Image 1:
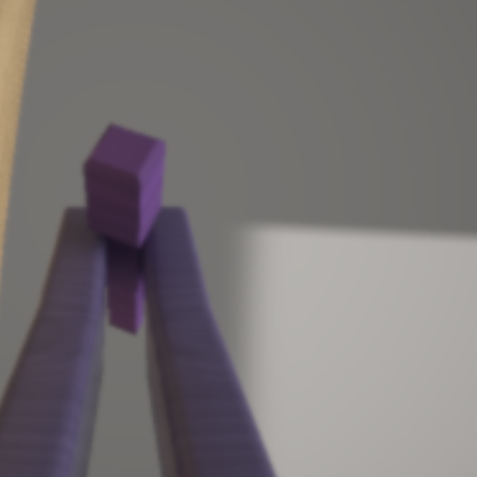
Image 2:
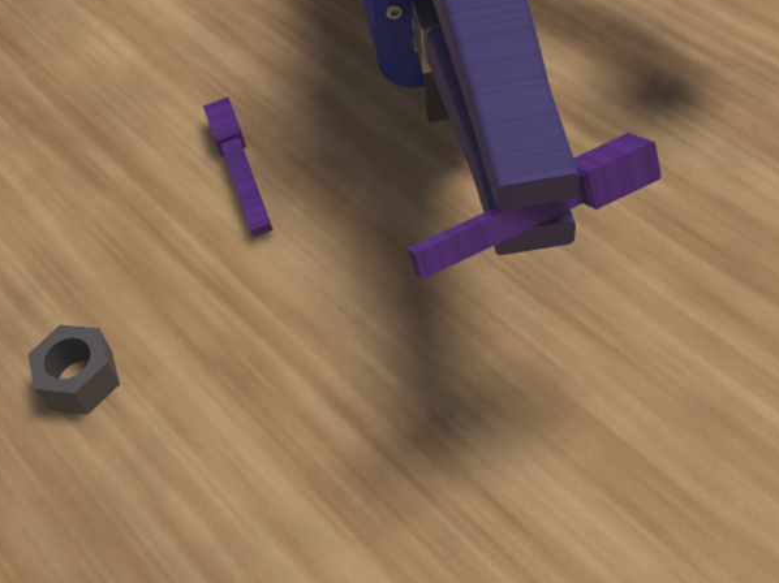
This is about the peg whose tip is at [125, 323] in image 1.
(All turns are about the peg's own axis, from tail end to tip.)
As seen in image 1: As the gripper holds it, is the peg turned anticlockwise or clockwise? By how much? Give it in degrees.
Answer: 24° clockwise

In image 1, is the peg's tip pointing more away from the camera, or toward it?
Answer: away

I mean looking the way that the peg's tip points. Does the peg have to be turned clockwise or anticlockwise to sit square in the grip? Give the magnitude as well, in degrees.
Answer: 24° anticlockwise
